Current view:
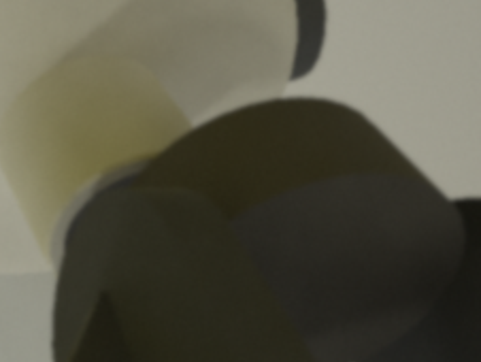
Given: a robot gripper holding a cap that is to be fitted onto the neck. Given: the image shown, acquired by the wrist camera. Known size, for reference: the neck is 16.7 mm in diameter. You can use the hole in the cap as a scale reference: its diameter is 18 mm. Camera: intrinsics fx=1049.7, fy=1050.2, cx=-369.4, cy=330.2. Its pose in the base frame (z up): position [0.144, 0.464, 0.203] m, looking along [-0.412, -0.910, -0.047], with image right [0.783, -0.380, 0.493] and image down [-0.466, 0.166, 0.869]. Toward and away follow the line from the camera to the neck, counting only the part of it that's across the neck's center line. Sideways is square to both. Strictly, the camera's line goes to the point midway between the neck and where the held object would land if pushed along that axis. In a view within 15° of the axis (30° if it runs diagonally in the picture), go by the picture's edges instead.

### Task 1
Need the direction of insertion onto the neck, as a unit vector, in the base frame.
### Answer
[0.00, -0.78, -0.63]
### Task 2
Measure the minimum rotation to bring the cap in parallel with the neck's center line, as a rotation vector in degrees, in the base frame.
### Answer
[0, 0, 0]
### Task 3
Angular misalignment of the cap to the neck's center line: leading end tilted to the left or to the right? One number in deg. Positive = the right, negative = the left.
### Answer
0
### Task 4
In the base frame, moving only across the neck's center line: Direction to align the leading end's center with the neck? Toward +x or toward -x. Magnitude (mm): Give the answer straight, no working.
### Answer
-x, 7.9 mm
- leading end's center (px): [242, 209]
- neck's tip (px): [141, 231]
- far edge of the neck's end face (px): [179, 282]
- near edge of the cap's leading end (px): [190, 127]
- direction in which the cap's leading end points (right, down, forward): [-0.02, -0.68, 0.74]
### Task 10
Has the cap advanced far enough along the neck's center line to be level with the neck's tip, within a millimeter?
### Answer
yes
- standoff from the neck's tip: 0.2 mm
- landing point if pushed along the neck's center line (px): [241, 208]
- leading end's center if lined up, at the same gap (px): [142, 232]
